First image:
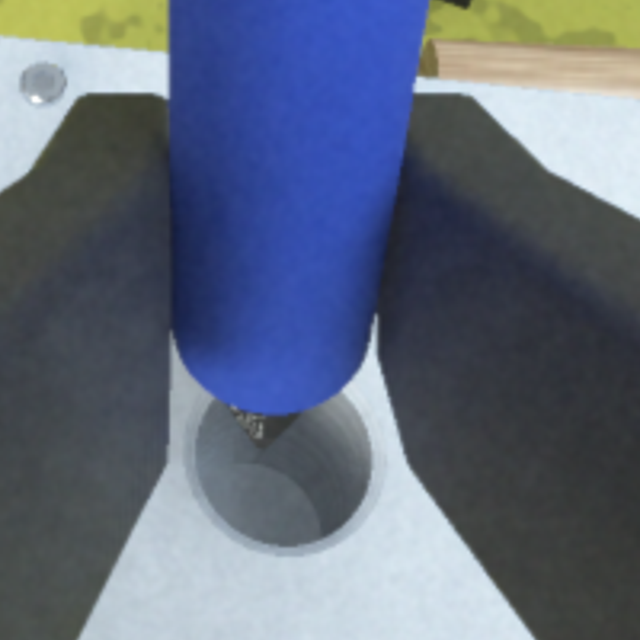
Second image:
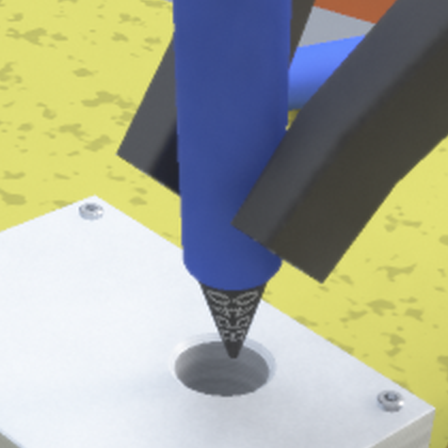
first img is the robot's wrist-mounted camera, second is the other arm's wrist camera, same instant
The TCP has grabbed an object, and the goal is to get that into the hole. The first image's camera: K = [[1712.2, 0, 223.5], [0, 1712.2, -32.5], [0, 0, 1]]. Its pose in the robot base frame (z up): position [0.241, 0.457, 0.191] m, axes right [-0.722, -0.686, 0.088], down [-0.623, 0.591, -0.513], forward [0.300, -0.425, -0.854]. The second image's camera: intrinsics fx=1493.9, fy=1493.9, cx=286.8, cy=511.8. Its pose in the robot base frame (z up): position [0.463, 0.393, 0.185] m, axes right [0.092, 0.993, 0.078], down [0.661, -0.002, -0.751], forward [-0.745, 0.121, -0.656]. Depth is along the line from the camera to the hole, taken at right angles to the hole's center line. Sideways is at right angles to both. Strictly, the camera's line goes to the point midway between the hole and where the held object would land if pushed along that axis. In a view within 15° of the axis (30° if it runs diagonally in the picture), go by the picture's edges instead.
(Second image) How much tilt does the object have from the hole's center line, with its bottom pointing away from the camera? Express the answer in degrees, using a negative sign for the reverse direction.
10
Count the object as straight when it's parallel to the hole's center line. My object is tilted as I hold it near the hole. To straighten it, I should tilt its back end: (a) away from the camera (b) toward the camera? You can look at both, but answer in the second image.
a
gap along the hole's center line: 3.0 mm
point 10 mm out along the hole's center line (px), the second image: x=225, y=314
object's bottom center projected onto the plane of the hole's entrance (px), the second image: x=232, y=370
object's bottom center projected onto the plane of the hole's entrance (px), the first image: x=258, y=449
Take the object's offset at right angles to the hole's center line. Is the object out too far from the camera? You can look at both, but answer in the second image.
No
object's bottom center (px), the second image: x=233, y=355
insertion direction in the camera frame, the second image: [-0.08, 0.75, 0.66]
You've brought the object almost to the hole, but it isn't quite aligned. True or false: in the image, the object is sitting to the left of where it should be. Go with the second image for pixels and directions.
False
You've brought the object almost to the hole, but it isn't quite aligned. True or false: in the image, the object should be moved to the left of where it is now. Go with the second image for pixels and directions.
True
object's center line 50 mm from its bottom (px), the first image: x=287, y=114
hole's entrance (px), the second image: x=222, y=363
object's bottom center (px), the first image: x=262, y=440
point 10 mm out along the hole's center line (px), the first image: x=299, y=419
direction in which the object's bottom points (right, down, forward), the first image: [-0.02, 0.64, 0.76]
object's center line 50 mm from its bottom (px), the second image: x=232, y=103
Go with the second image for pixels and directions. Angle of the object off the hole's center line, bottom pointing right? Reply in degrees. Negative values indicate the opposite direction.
3
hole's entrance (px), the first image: x=285, y=451
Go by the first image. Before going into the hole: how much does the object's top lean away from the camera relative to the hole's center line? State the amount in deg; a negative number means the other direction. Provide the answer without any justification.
7
